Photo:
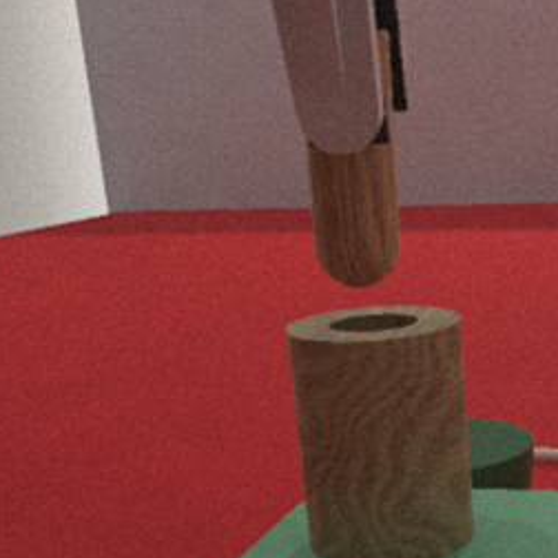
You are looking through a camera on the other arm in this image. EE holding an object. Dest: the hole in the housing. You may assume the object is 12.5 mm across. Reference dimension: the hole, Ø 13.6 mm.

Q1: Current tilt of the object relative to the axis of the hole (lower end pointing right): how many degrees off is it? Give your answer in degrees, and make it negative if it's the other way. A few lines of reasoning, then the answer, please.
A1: Lower end at (360,286)
10 mm back along its center line: (355,218)
If it were straight, that would be at (354,217)
The difference has a component of 1.2 px right
At about 6.94 px/mm, that's 1.2 / 6.94 = 0.2 mm
Its tail end leans asin(0.2 / 10) = 1° that way, so its lower end points left
Answer: -1
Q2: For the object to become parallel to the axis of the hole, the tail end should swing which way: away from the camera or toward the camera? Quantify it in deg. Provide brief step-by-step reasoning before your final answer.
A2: If it were straight, the object would be seen about 81° from end-on
It's seen about 77° from end-on
Its tail end leans 81 - 77 = 4° toward the camera, so its lower end points away from the camera
Answer: away, 4°
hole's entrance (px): (373,322)
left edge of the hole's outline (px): (328,326)
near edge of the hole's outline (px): (374,331)
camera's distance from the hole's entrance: 18.3 cm
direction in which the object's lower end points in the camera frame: [0.03, 0.92, 0.39]
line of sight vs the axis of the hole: 79°
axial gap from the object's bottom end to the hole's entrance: 5.8 mm
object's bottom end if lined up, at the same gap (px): (370,284)
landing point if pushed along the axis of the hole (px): (364,324)
